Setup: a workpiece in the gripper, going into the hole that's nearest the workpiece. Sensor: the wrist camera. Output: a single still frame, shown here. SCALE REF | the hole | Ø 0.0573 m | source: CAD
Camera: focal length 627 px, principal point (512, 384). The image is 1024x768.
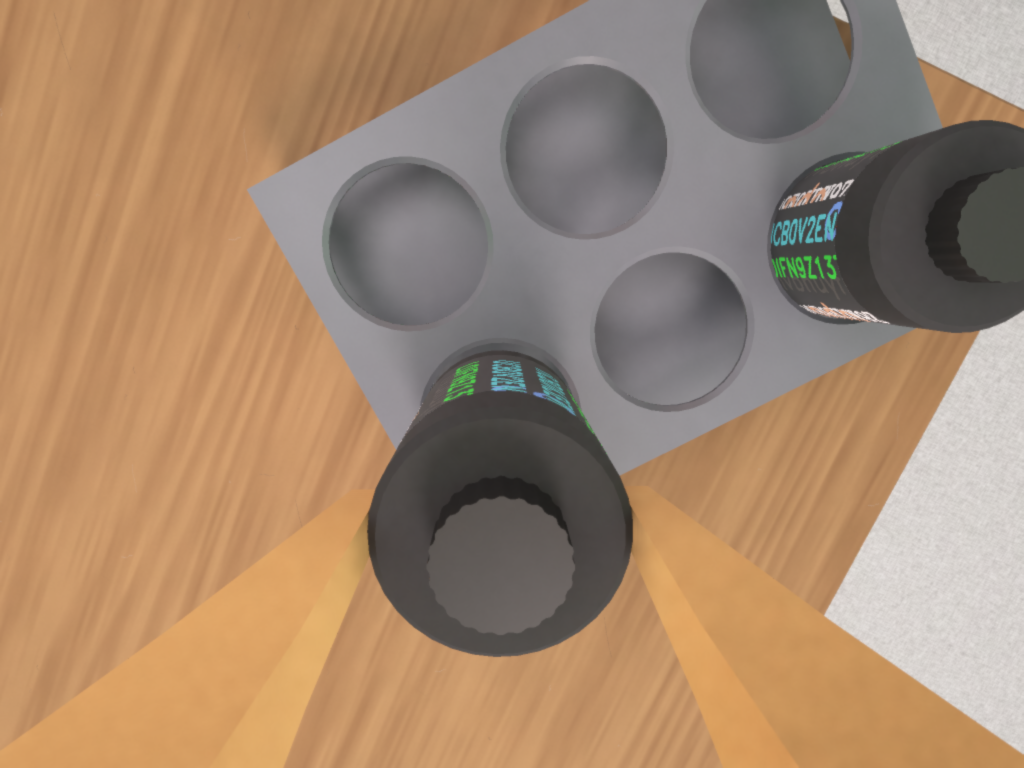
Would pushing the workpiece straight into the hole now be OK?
Yes. It's lined up and straight, so slide it straight in.
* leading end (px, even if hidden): (499, 427)
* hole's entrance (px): (500, 418)
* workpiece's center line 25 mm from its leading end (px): (500, 446)
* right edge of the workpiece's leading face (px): (572, 426)
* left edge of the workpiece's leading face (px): (427, 427)
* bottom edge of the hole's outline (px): (500, 491)
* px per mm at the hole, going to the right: 2.7

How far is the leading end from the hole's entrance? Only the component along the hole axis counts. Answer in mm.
Hard to tell from nearly end-on: roughly 9 to 34 mm. A look from the side would help.
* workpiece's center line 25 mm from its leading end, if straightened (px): (500, 446)
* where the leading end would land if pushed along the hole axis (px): (499, 419)
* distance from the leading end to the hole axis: 0.4 mm
